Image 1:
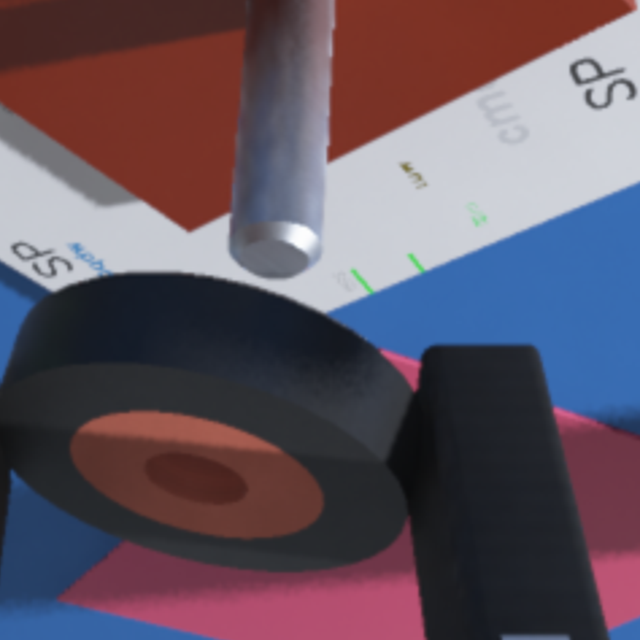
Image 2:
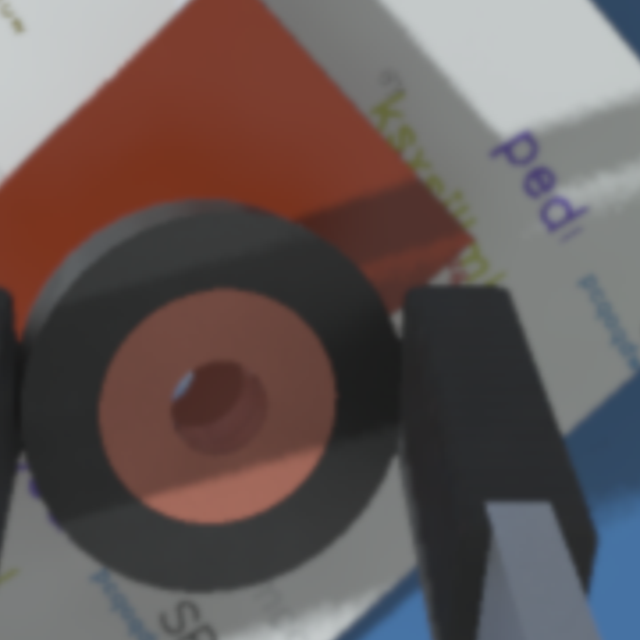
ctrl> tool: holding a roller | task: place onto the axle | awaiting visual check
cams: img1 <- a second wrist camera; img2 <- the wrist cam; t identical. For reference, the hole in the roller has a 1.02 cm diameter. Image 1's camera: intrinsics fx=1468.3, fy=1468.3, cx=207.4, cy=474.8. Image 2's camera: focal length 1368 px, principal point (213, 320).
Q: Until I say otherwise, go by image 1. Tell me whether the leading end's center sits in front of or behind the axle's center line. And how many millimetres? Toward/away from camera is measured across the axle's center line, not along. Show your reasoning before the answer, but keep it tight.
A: Image 1: leading end at (219, 389), axle at (274, 260)
Image 2: leading end at (198, 382), axle at (152, 369)
Let g be the gap along the axis, d the offset away from image 1's camera, and s the offset to the right in image 1
s ≈ -4.5 mm
In image 1 it looks 12.8 mm out along the axis: 0.82 g + 0.57 d + 0.01 s = 12.8
In image 2 it looks 1.9 mm out along the axis: 0.27 g - 0.96 d - 0.11 s = 1.9
Solving: g = 14.0 mm, d = 2.5 mm
Answer: 2.5 mm behind
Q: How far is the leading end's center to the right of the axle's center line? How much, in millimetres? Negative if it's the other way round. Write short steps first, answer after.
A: Leading end at (219, 389), axle at (274, 260)
Gap along the axis ≈ 14.0 mm
Pushed straight on, it lands at (229, 270)
Its miss has a component of 44.5 px to the left
Scale that way ≈ 9.87 px/mm
Offset = 44.5 / 9.87 = 4.5 mm
Answer: -4.5
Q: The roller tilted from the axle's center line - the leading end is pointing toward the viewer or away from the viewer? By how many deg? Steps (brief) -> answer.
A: If it were straight, the roller would be seen about 60° from end-on
It's seen about 61° from end-on
Its back end leans 61 - 60 = 1° away from the viewer, so its leading end points toward the viewer
Answer: 1° toward
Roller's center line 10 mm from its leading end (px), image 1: (196, 478)
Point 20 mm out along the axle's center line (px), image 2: (158, 420)
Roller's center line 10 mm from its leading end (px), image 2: (219, 408)
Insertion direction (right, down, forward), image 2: [-0.07, -0.23, 0.97]
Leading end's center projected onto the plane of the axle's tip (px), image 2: (191, 350)
